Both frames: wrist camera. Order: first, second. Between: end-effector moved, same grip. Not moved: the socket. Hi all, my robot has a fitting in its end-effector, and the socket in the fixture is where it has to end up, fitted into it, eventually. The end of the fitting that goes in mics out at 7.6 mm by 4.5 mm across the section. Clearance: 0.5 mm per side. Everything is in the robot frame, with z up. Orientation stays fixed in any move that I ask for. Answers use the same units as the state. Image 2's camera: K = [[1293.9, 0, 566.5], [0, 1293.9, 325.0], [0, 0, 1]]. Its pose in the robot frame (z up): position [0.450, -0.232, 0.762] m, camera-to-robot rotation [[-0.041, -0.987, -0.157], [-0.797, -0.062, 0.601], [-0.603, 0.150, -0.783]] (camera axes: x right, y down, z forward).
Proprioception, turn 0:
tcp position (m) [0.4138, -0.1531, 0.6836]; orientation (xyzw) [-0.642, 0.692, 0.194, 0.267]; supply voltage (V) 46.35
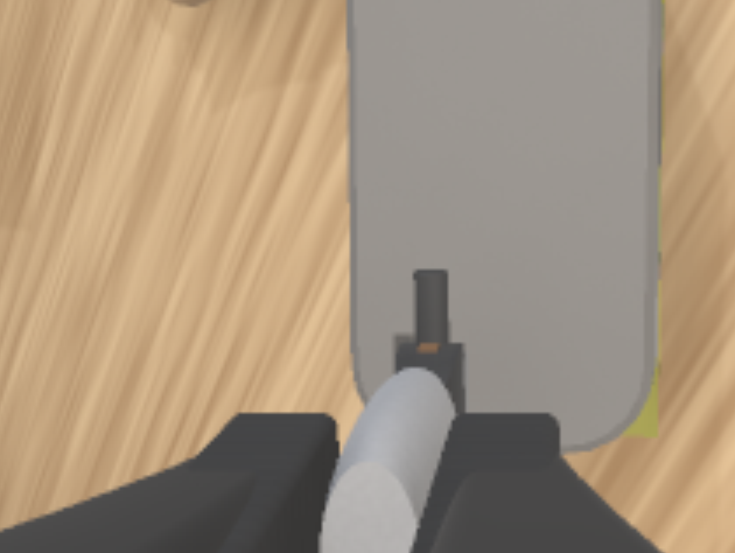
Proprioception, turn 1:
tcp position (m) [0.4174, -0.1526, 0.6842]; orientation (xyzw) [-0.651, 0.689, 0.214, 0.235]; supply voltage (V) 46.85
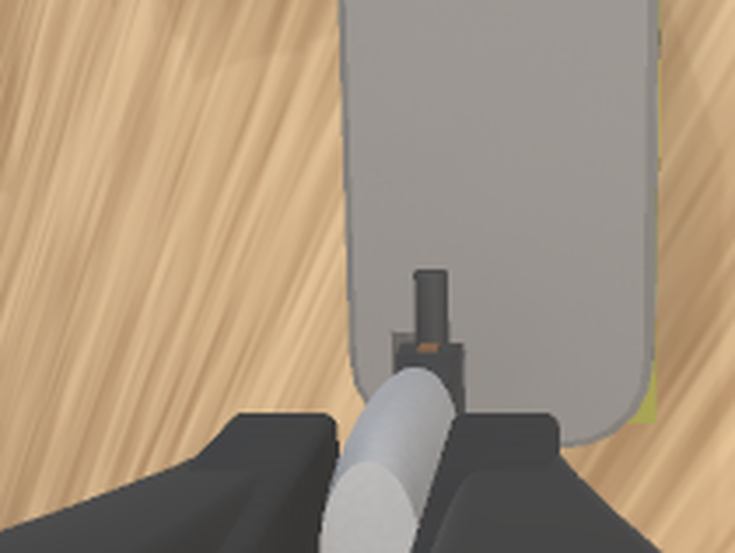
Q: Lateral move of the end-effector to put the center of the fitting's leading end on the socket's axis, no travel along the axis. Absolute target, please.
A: [0.4181, -0.1478, 0.6873]
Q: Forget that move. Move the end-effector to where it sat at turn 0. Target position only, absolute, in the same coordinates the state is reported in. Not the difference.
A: [0.4138, -0.1531, 0.6836]
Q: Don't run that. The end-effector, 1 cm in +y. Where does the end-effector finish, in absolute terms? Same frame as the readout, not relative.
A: [0.4174, -0.1426, 0.6842]
